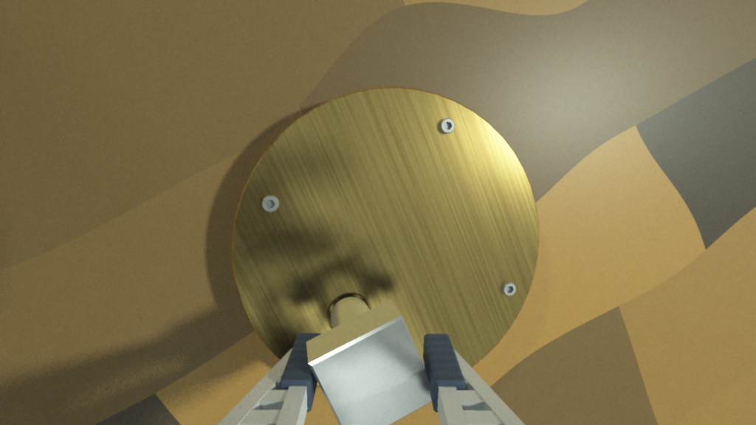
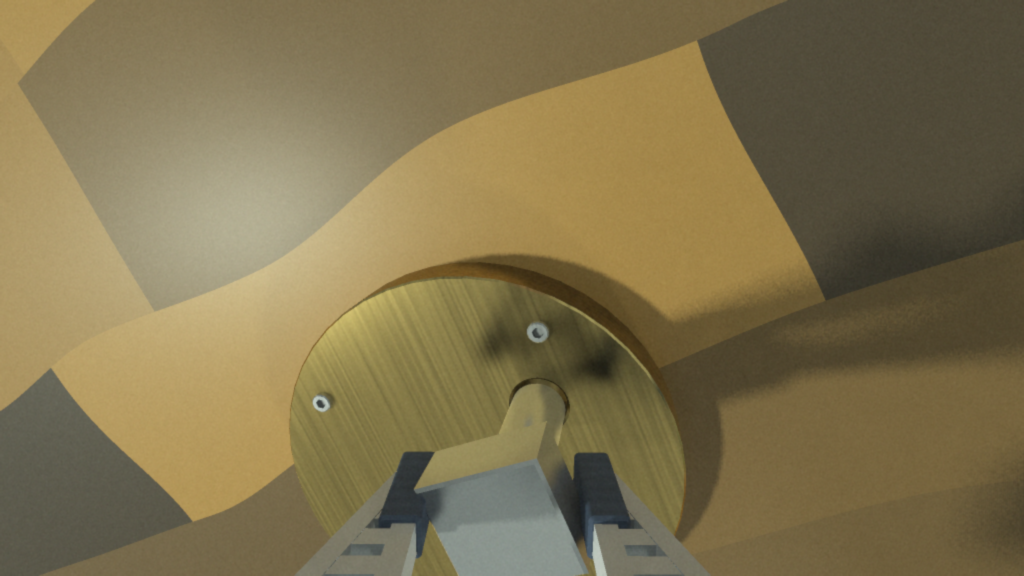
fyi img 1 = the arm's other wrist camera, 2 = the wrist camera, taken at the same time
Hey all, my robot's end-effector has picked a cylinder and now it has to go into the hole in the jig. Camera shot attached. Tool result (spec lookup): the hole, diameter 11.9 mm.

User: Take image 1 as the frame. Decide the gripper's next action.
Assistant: It's lined up and straight, so push it straight in.
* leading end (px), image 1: (350, 316)
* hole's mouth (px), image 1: (349, 314)
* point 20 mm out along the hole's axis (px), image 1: (361, 344)
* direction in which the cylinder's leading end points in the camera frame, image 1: [-0.22, -0.11, 0.97]
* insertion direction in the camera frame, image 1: [-0.22, -0.11, 0.97]
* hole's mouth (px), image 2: (539, 405)
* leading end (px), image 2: (538, 408)
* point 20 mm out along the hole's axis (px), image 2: (521, 462)
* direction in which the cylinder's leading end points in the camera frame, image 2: [0.19, -0.30, 0.94]
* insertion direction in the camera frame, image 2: [0.19, -0.30, 0.94]
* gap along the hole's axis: 1.2 mm
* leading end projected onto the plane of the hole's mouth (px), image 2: (539, 405)
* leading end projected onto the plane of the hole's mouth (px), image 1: (349, 314)
